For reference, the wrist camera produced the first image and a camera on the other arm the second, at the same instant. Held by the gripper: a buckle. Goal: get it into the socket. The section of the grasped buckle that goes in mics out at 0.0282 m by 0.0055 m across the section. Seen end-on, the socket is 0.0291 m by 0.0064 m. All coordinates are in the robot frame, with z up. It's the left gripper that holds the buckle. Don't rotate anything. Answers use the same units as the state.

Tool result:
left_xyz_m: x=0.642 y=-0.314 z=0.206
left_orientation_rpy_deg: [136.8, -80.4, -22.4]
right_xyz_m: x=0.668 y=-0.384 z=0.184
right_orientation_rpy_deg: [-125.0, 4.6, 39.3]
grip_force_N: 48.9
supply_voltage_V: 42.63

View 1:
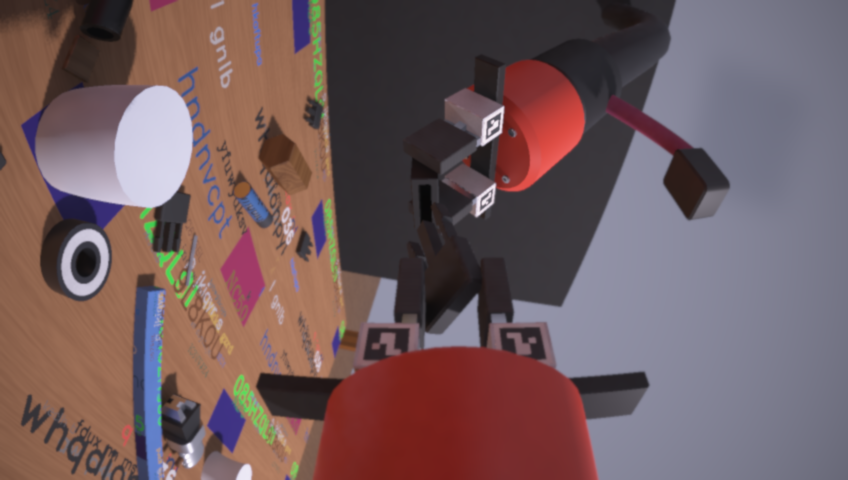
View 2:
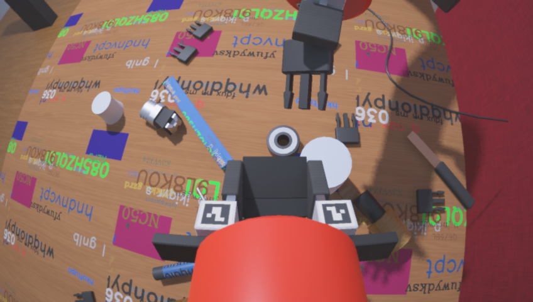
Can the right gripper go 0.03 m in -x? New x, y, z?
x=0.638 y=-0.384 z=0.184
